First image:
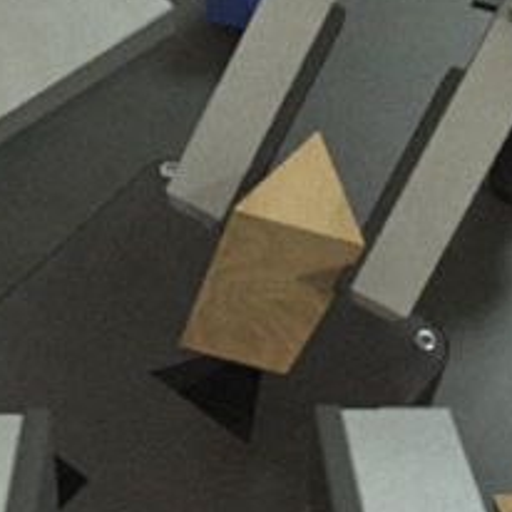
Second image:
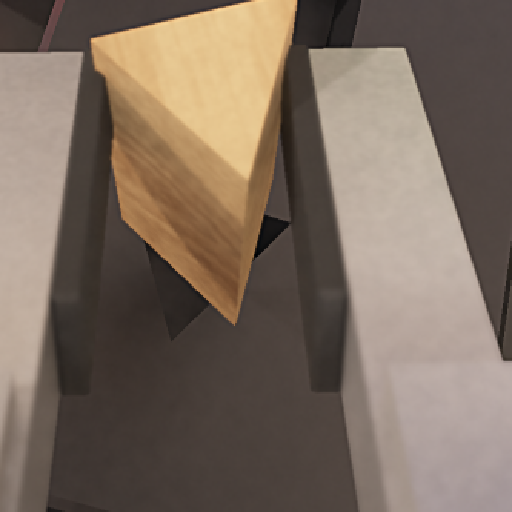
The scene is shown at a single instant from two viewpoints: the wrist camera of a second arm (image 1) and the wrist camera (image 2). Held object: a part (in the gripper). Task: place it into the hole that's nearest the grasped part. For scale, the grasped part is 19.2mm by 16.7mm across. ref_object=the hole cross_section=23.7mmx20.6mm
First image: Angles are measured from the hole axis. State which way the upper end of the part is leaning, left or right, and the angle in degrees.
Right, 9.6 degrees

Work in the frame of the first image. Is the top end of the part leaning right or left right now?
Right

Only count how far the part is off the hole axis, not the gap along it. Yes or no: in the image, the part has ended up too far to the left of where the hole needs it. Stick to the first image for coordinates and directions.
No

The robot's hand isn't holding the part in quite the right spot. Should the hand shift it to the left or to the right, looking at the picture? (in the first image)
It should shift it to the left.

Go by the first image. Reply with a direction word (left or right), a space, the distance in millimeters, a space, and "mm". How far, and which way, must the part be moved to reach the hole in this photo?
left 2.0 mm

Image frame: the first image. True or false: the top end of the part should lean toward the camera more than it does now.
False

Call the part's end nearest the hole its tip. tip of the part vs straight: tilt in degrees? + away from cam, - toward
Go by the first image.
+6.6°

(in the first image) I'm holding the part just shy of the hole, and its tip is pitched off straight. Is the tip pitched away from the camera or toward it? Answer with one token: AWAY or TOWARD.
AWAY

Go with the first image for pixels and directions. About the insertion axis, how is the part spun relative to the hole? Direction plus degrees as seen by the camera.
CCW 29.2°

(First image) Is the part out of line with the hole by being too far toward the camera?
No

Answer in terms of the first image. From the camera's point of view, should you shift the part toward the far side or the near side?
The near side

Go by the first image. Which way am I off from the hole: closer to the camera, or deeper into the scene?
Deeper into the scene.
